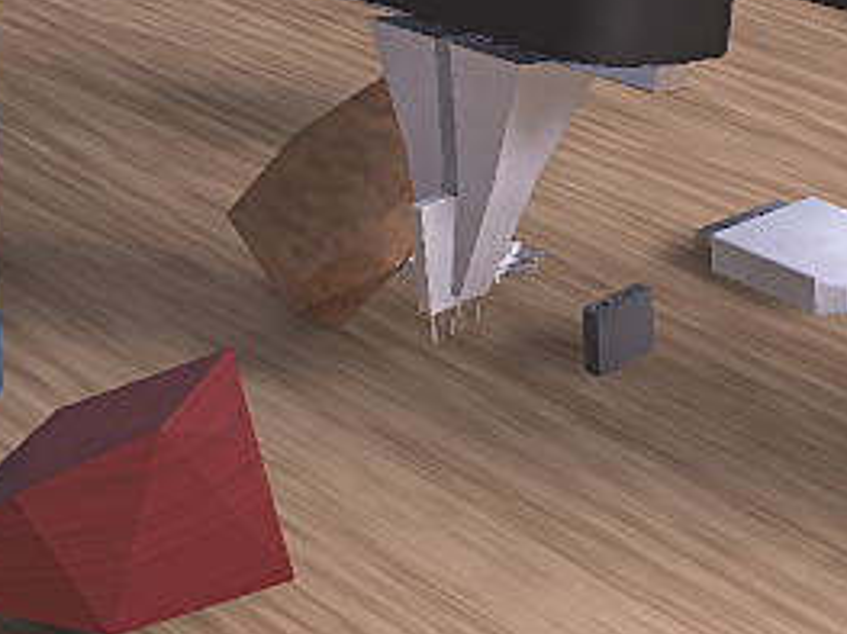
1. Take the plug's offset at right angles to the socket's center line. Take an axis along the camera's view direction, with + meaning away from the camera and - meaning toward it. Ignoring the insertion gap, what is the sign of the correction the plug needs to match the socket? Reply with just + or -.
+
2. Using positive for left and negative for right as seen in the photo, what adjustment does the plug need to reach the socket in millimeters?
-34.2 mm
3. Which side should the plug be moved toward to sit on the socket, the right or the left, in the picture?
right
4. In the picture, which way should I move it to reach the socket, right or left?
right
